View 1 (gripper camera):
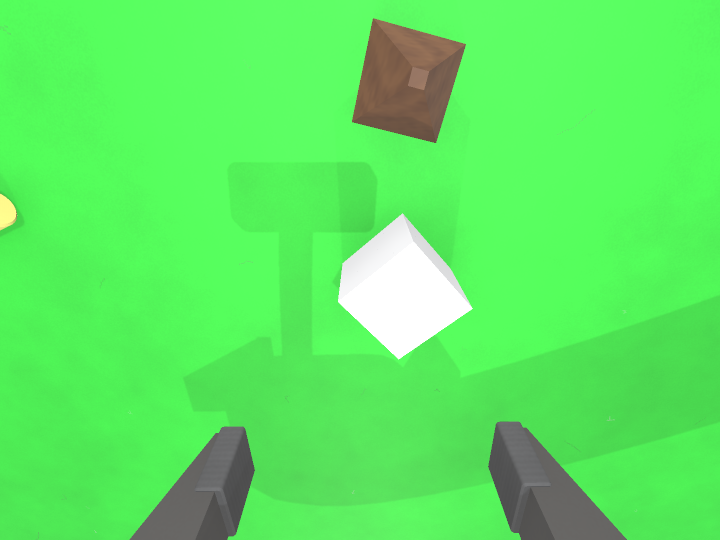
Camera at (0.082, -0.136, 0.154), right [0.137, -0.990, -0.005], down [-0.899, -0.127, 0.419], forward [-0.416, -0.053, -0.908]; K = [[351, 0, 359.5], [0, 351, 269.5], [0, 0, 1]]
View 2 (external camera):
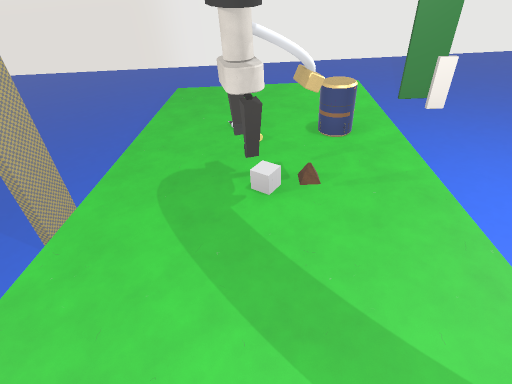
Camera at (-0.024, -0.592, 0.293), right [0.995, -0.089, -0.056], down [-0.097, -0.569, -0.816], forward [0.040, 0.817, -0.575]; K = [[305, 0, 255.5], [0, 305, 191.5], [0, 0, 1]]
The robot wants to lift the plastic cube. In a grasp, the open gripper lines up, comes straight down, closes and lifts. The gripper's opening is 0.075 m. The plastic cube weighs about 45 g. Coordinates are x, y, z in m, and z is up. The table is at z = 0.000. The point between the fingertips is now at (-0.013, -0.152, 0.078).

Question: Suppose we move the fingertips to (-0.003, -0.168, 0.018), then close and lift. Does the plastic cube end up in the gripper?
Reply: No.

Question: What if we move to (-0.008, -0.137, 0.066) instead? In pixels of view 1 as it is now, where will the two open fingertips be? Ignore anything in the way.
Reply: (217, 404) and (441, 399)

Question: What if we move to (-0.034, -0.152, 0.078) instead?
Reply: (250, 491) and (472, 488)

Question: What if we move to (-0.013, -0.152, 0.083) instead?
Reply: (245, 465) and (497, 461)

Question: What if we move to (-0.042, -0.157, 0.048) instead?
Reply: (282, 435) and (459, 432)

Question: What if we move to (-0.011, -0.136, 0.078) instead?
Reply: (197, 440) and (443, 436)

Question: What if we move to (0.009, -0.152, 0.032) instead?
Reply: (283, 313) and (469, 308)
